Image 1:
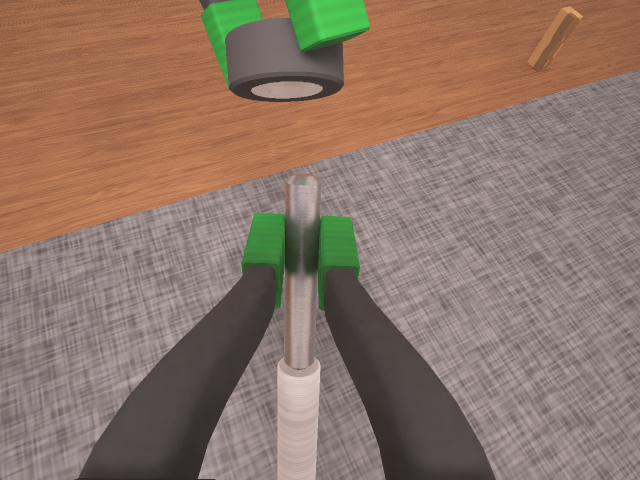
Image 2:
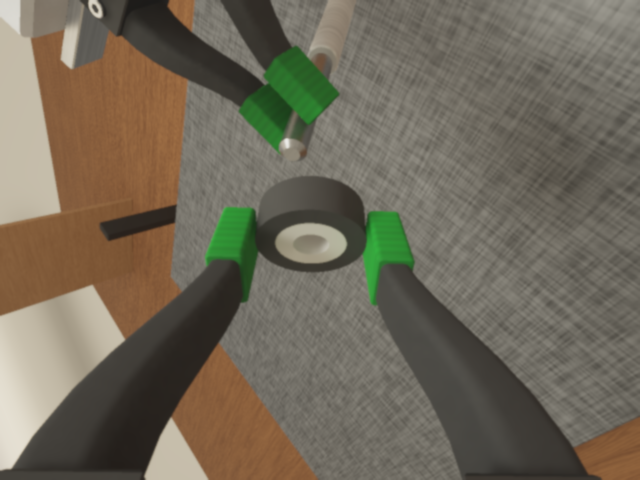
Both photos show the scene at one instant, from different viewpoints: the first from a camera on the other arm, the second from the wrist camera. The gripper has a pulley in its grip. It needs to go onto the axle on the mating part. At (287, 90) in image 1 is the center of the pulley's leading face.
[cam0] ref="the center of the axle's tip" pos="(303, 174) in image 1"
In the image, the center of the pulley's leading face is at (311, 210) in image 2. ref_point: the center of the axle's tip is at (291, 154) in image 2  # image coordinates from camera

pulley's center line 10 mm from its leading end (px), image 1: (284, 51)
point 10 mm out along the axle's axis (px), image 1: (304, 135)
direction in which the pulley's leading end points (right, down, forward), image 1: [0.05, 0.99, 0.17]
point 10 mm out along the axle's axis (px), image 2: (284, 175)
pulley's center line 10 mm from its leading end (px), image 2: (311, 238)
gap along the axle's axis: 21.2 mm
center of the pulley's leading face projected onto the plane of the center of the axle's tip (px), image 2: (323, 162)
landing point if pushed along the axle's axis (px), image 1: (286, 169)
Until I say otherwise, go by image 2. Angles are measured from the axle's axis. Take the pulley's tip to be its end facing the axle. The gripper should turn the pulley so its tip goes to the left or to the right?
So the tip goes to the right.
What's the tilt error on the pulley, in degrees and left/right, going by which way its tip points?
10° left
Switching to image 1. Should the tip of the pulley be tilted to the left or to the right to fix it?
The tip should be tilted to the left.
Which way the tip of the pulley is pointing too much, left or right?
It points too much to the right.
